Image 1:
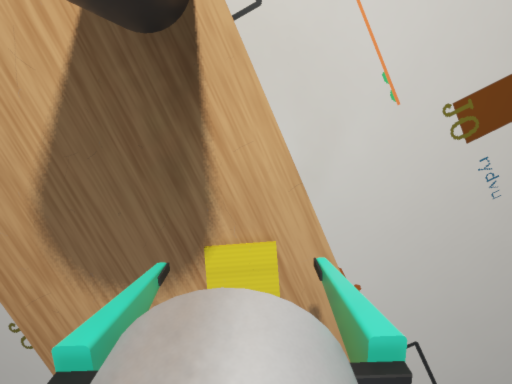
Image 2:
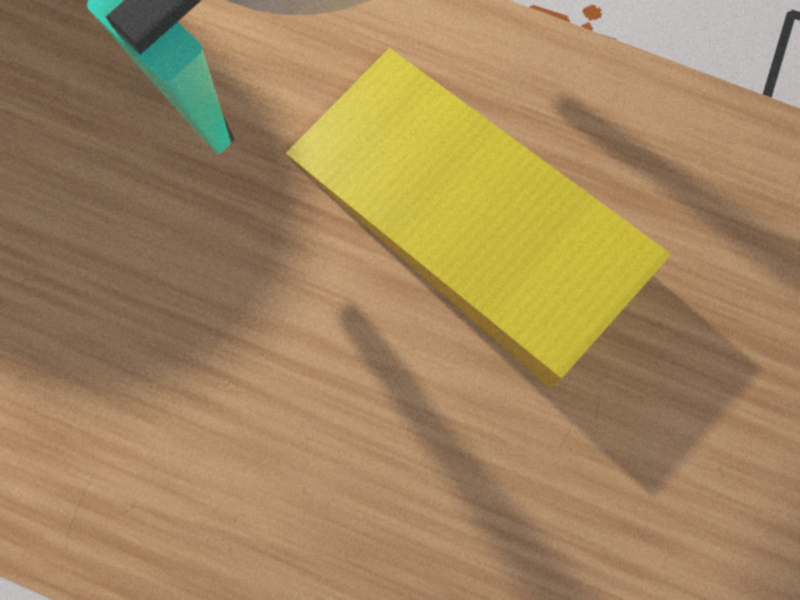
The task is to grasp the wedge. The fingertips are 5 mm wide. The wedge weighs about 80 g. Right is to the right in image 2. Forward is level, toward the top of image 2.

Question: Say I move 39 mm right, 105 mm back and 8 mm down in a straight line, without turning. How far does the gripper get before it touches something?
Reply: All the way
